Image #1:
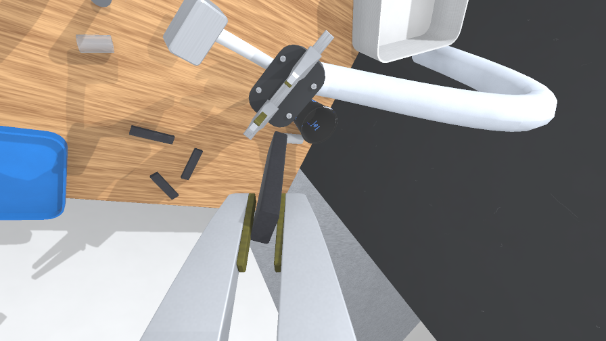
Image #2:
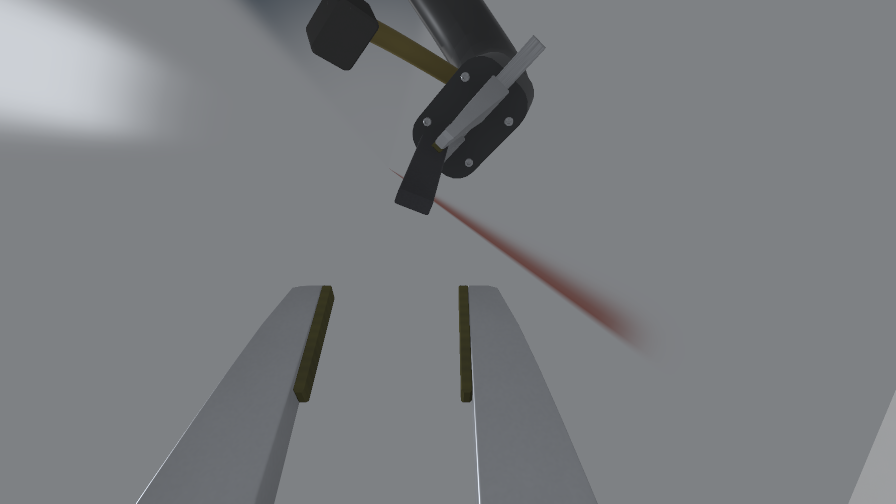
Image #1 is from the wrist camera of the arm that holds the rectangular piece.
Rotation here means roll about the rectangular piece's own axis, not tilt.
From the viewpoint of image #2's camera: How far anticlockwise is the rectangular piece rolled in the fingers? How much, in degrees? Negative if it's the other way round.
+19
